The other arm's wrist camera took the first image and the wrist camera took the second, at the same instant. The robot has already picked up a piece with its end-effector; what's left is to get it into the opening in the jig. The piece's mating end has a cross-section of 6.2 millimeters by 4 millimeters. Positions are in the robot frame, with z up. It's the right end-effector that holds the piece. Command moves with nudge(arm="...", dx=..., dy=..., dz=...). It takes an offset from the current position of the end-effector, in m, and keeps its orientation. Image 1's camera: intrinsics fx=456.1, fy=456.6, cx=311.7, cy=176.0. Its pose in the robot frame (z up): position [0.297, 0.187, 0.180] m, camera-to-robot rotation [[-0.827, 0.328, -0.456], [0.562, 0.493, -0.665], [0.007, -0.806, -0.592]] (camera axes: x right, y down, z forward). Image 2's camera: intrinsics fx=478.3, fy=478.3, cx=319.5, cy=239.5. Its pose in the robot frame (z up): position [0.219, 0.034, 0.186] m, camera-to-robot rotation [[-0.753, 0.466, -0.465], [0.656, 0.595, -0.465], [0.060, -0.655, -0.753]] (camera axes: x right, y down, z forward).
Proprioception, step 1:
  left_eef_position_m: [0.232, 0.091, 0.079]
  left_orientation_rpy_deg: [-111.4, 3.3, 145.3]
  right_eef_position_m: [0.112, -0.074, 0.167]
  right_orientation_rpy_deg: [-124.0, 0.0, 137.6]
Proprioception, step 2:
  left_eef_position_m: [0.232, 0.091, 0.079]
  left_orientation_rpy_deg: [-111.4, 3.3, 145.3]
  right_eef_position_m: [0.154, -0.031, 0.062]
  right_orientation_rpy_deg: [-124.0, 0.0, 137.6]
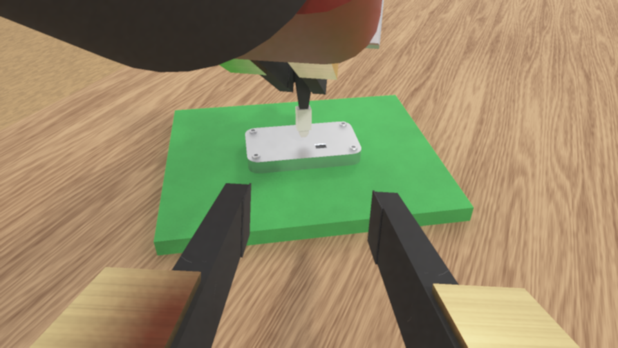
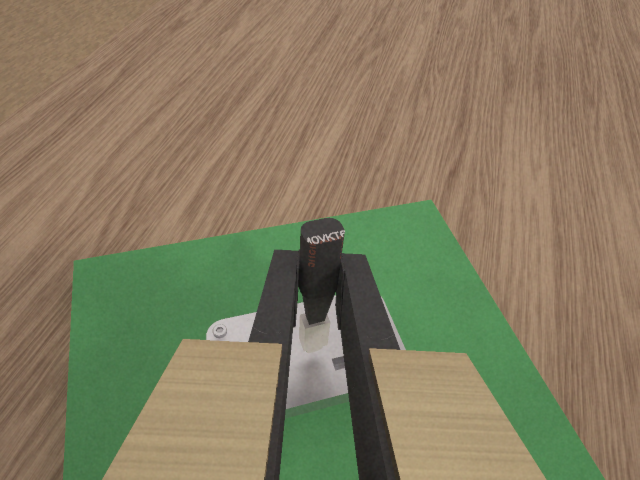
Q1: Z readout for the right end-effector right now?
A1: 0.062
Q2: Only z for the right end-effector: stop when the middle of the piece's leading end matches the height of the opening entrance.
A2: nudge(arm="right", dx=0.000, dy=0.000, dz=-0.005)
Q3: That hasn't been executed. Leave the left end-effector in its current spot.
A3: nudge(arm="left", dx=0.000, dy=0.000, dz=0.000)
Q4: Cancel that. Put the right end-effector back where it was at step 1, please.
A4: nudge(arm="right", dx=-0.042, dy=-0.043, dz=0.105)
